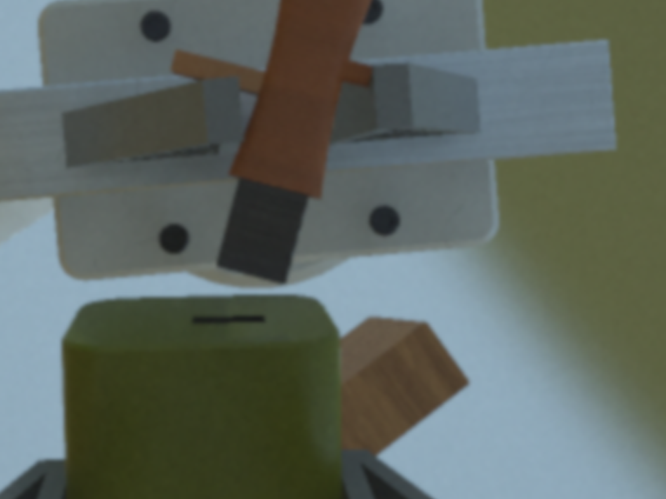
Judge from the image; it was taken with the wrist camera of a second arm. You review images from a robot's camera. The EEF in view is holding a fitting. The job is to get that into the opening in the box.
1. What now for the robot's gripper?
Tilt the fitting's tail end 16.0° left and 7.1° to the near side, pivoting on its leading end. Roll it 8.8° counterclockwise, as seen from its tail end. Move the fitting 2.3 mm left and 4.1 mm to the far side. Then guide it straight in.

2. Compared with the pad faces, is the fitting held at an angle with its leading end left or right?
Left

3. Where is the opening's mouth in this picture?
(228, 319)

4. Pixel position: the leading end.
(251, 275)

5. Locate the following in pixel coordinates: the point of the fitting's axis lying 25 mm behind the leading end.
(316, 29)

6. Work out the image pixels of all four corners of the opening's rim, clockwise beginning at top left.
(192, 317), (263, 315), (266, 322), (192, 324)

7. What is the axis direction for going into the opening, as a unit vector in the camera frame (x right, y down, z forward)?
[0.02, 1.00, 0.08]

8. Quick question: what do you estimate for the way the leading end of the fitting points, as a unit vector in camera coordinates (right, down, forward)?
[-0.26, 0.97, -0.04]

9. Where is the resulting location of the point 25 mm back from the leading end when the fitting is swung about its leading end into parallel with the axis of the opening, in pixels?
(246, 17)

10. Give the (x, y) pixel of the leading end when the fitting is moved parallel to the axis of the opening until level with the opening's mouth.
(252, 327)
